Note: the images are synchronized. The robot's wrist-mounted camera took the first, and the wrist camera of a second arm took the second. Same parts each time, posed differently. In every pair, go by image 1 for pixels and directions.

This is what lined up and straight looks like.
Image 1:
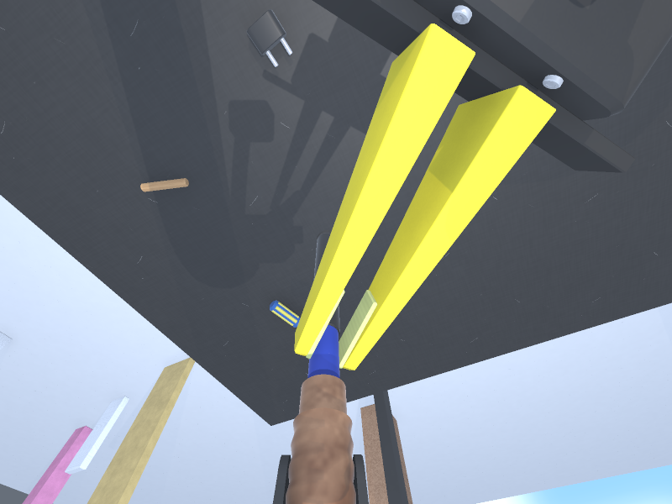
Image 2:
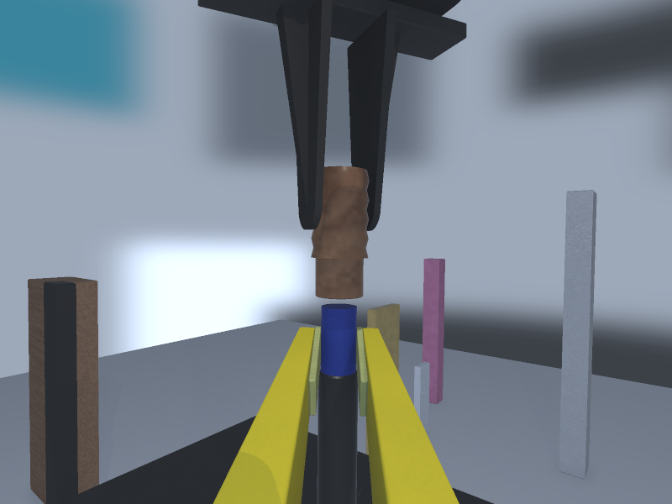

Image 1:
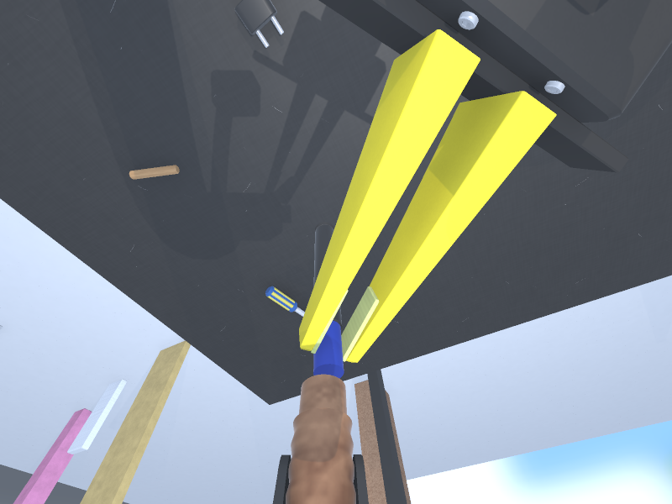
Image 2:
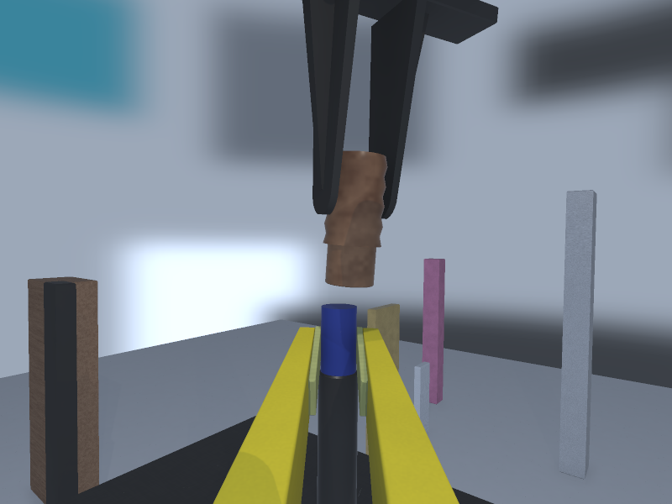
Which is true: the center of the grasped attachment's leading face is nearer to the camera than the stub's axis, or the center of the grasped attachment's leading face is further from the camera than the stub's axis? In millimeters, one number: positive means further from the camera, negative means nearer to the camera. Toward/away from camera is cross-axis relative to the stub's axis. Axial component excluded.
-3.5
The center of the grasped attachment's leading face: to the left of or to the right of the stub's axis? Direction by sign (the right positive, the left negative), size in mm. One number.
-2.1
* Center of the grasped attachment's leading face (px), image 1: (323, 387)
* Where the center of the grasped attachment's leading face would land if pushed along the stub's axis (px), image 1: (323, 368)
